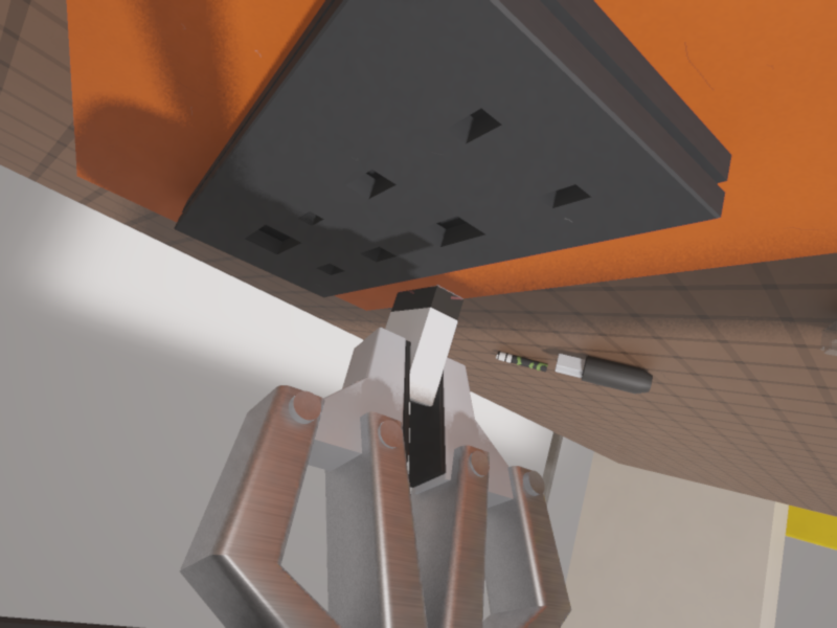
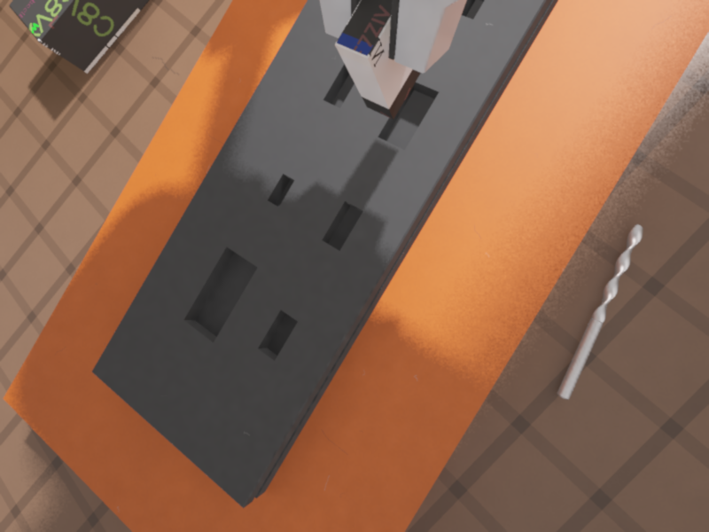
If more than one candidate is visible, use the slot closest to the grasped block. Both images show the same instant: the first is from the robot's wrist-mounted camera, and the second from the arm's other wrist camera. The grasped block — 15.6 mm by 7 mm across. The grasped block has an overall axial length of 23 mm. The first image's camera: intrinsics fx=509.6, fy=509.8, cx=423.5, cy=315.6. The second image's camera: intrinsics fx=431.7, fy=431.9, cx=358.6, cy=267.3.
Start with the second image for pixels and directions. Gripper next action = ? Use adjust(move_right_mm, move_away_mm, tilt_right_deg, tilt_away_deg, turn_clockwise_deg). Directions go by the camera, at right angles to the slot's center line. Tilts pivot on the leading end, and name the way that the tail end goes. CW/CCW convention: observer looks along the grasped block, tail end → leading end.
adjust(-0.3, 0.2, 0, 0, 0)
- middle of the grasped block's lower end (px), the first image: (429, 294)
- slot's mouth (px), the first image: (448, 232)
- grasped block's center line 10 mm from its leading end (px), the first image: (415, 338)
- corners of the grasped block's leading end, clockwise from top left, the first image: (397, 291), (437, 284), (464, 298), (422, 303)
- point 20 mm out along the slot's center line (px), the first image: (421, 316)
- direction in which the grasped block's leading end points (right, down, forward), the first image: [0.29, -0.92, 0.25]
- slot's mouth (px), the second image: (408, 114)
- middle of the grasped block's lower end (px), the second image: (398, 83)
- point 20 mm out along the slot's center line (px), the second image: (392, 69)
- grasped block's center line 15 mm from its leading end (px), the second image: (383, 40)
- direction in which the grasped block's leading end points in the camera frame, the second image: [0.27, 0.13, 0.95]
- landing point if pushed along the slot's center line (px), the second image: (409, 114)
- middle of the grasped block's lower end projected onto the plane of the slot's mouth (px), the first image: (449, 233)
